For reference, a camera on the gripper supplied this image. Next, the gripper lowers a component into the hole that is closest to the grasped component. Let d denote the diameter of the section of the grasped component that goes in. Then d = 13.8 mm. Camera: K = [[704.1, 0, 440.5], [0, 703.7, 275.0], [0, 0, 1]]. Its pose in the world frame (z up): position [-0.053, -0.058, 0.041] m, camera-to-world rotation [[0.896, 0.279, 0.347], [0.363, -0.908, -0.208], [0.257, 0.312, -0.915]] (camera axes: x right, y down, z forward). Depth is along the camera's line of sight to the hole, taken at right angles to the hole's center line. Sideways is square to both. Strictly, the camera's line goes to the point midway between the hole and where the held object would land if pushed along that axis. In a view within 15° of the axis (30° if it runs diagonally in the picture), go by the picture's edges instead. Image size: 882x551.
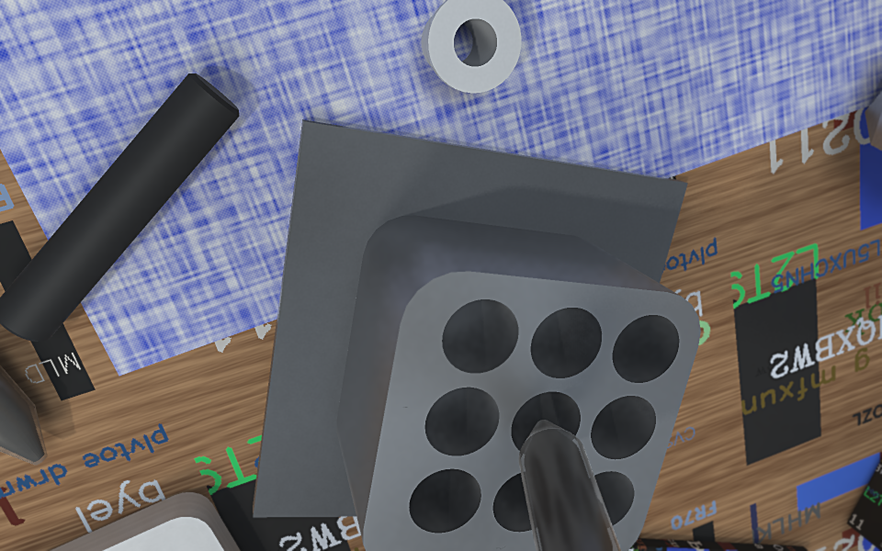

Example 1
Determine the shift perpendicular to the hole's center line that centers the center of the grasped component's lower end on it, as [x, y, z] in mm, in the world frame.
[1.0, 0.2, 0.0]
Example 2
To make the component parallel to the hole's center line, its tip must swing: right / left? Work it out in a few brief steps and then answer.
Tip at [543, 426]
30 mm back along its center line: [567, 512]
If it were straight, that would be at [606, 509]
The difference has a component of 33.3 px left
At about 5.46 px/mm, that's 33.3 / 5.46 = 6.1 mm
Its tail end leans asin(6.1 / 30) = 12° that way, so its tip points right
Answer: left
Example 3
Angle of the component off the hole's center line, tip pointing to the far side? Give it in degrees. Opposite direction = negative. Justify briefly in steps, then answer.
Tip at [543, 426]
30 mm back along its center line: [567, 512]
If it were straight, that would be at [606, 509]
The difference has a component of 18.1 px to the near side
At about 4.13 px/mm, that's 18.1 / 4.13 = 4.4 mm
Its tail end leans asin(4.4 / 30) = 8° that way, so its tip points to the far side
Answer: 8
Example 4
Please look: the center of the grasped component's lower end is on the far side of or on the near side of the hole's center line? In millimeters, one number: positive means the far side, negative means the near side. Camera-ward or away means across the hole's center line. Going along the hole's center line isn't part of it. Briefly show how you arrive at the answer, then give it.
Tip at [543, 426], hole at [546, 425]
Gap along the axis ≈ 0.6 mm
Pushed straight in, it lands at [542, 425]
Its miss has a component of 2.5 px to the near side
Scale that way ≈ 3.62 px/mm
Offset = 2.5 / 3.62 = 0.7 mm
Answer: -0.7
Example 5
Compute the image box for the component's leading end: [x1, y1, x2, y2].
[535, 419, 551, 433]
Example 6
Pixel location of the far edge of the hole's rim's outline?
[564, 448]
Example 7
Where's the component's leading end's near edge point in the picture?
[539, 420]
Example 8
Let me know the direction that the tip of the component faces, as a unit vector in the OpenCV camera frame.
[-0.01, -0.32, 0.95]
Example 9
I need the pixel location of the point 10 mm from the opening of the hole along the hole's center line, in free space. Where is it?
[564, 449]
